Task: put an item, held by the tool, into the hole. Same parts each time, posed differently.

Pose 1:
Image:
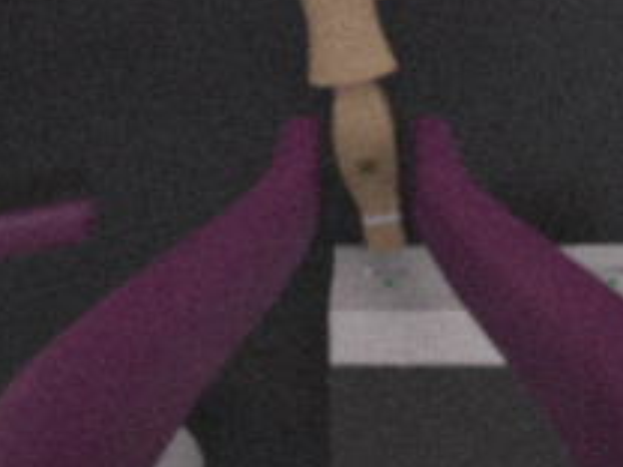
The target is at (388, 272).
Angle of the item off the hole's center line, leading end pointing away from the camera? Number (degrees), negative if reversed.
2
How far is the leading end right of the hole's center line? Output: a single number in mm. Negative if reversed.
-0.2
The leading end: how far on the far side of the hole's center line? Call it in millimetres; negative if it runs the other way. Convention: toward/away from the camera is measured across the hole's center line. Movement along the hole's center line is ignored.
3.4
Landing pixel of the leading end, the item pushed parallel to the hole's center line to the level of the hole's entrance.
(387, 262)
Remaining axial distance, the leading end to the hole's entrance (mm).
3.1 mm

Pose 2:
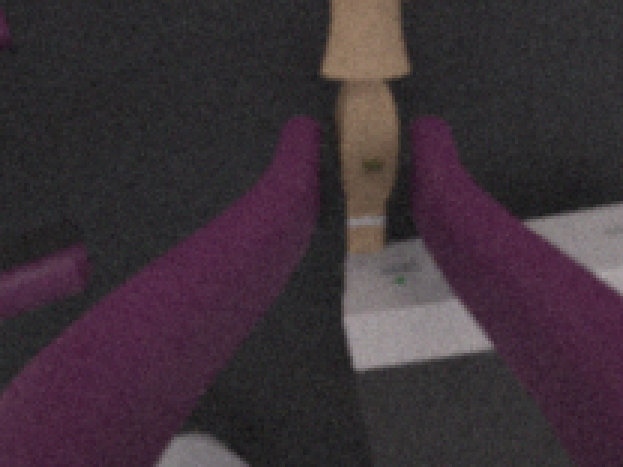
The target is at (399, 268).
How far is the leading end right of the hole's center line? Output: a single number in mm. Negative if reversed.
-5.1
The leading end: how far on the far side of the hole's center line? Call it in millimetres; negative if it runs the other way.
5.4
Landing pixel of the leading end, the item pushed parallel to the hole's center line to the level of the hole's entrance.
(368, 259)
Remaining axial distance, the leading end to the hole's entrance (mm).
2.0 mm

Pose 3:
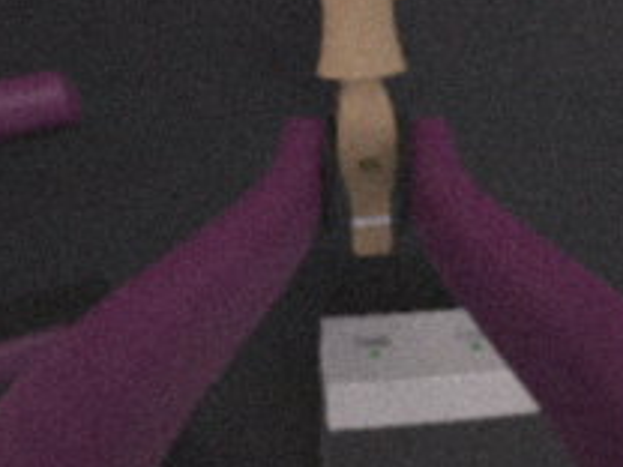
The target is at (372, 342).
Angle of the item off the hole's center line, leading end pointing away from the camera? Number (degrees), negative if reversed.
-1
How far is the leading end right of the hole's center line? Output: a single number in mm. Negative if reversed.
0.1
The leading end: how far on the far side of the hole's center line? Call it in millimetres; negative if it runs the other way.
-4.6
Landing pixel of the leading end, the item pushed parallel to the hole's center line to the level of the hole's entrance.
(372, 356)
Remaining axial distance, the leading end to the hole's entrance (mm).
22.8 mm

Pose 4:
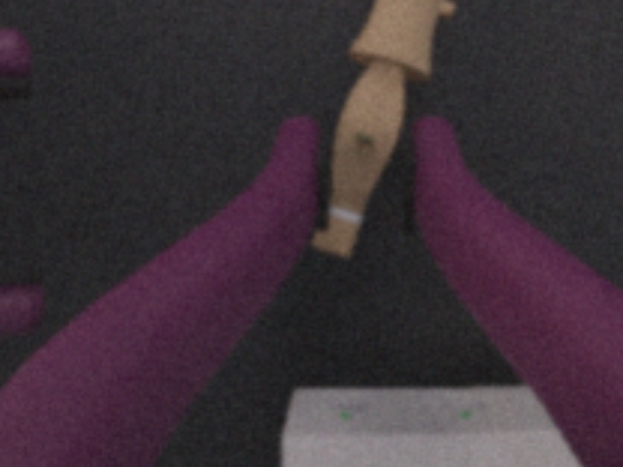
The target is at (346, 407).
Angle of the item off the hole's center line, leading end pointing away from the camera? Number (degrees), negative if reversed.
-11
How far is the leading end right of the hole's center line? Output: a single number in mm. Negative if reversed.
-2.5
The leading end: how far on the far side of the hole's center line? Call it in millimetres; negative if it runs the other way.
1.7
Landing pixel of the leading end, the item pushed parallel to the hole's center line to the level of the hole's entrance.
(331, 404)
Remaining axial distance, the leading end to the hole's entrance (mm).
26.8 mm

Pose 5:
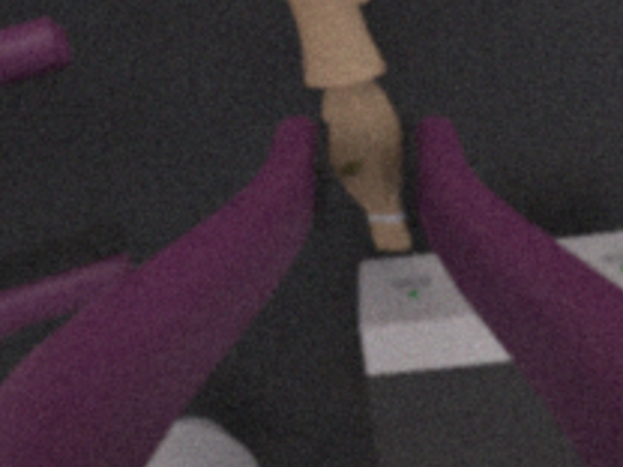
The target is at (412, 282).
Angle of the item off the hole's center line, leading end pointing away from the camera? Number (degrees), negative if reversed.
0
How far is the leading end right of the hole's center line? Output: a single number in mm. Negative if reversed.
-2.6
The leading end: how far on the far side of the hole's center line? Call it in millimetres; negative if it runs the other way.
-2.7
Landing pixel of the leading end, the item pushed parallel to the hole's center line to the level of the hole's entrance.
(399, 291)
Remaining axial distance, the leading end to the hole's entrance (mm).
9.7 mm
